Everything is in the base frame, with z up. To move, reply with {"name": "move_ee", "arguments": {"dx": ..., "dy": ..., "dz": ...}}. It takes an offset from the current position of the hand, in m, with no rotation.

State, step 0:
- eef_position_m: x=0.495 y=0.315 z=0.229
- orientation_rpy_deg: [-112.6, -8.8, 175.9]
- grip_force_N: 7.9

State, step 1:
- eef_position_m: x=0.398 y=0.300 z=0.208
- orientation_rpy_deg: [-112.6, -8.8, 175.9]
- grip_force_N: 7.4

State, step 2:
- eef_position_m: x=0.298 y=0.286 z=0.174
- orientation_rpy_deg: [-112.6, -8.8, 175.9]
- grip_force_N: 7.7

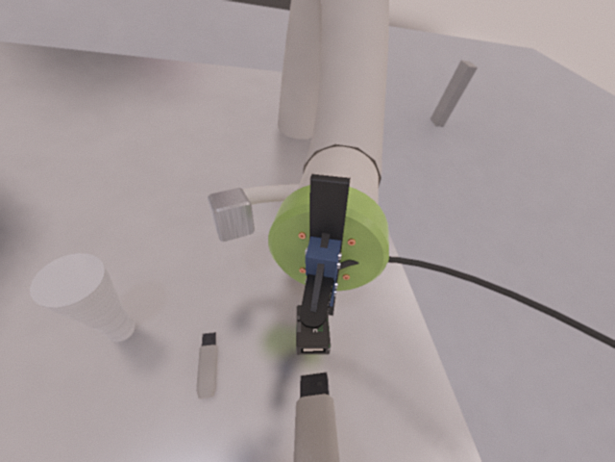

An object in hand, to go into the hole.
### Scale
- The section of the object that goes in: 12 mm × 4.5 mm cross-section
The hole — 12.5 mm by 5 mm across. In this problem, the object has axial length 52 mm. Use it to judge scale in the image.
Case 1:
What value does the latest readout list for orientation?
[-112.6, -8.8, 175.9]
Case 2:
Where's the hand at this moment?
x=0.298 y=0.286 z=0.174
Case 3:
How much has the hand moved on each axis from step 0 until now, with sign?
x=-0.197 y=-0.029 z=-0.055
